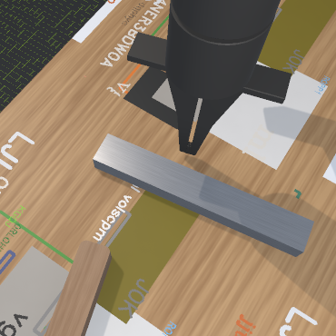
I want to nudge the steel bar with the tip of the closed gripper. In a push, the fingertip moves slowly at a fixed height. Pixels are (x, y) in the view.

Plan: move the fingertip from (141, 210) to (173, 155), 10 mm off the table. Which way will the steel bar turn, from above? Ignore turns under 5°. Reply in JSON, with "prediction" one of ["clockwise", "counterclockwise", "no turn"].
{"prediction": "clockwise"}
